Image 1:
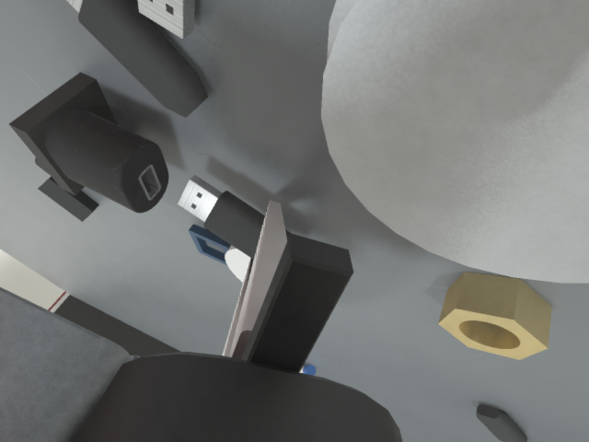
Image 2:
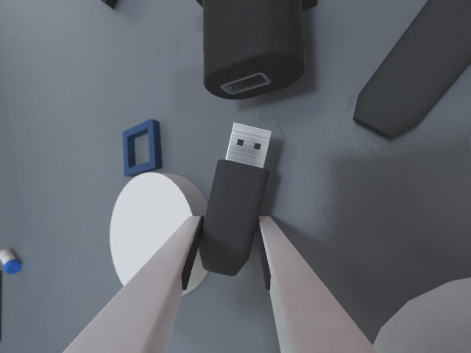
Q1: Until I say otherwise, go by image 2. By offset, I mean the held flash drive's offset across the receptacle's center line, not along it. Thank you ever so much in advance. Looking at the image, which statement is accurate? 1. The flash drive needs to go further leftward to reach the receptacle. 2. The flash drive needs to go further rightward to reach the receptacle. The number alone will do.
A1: 1

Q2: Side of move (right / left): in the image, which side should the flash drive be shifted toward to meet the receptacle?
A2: Left

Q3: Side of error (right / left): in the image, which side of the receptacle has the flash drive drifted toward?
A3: Right

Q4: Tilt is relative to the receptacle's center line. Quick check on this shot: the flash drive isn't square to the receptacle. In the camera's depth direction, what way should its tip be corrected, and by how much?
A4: Away from the camera, 6.9°

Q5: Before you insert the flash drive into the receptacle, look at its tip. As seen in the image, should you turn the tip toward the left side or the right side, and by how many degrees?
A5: The left side, 14.7 degrees

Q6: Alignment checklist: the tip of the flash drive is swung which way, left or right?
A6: right

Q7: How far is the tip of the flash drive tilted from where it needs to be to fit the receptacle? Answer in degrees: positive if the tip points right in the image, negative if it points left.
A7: +14.7°

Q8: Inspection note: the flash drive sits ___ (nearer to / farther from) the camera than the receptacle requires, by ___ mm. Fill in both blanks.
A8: Farther from, 3.2 mm

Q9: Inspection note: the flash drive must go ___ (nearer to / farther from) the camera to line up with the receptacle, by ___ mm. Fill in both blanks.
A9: Nearer to, 3.2 mm
